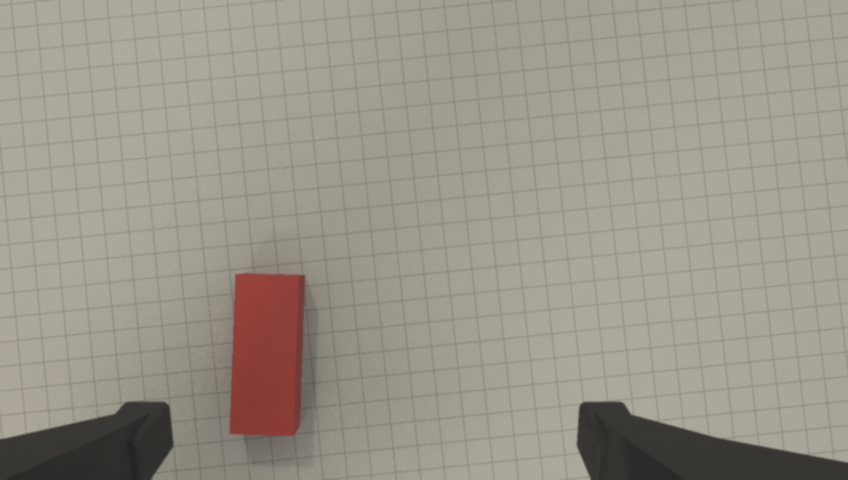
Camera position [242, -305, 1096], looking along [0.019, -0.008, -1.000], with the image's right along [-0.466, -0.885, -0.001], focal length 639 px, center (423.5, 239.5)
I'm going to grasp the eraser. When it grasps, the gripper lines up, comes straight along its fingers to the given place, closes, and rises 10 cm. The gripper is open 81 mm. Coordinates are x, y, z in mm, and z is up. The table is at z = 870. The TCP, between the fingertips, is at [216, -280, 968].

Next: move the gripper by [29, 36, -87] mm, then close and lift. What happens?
It's held firmly, and lifts cleanly.

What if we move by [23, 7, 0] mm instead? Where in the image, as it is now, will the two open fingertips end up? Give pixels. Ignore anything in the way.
[88, 342] and [492, 342]
